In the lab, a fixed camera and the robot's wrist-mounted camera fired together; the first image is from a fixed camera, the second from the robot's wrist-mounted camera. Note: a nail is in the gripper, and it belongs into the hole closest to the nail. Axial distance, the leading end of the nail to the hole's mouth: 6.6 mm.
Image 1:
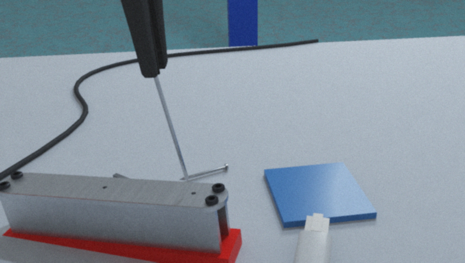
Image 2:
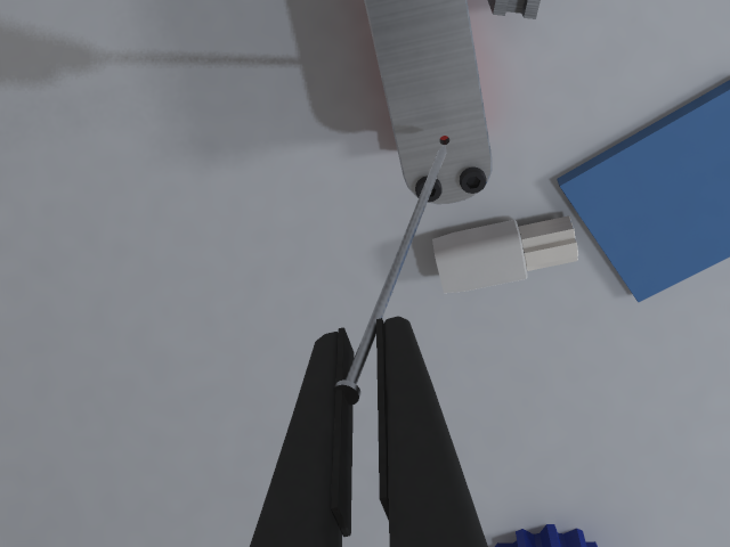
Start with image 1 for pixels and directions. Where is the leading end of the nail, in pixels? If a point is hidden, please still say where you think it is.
(187, 181)
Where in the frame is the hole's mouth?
(193, 193)
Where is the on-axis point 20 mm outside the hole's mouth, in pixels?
(187, 156)
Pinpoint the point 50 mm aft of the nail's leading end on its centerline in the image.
(161, 95)
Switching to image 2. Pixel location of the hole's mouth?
(444, 140)
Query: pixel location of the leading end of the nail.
(444, 145)
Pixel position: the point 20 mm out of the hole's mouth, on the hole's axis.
(451, 180)
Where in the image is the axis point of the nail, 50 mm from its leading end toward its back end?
(391, 281)
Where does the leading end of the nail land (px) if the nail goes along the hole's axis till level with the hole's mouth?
(442, 132)
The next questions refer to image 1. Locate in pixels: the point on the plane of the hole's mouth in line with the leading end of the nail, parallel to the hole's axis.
(189, 193)
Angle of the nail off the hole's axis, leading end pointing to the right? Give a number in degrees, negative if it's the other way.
5
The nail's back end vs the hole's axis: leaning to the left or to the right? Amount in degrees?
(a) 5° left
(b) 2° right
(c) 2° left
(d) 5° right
a
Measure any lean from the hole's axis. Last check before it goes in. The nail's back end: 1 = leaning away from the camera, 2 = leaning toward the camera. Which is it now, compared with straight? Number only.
2
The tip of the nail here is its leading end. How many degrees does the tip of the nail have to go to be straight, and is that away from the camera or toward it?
15°, toward the camera
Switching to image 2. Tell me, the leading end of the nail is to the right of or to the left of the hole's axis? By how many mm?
Left, 0.1 mm
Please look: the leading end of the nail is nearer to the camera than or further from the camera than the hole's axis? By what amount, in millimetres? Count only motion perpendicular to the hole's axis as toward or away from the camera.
Nearer, 1.9 mm
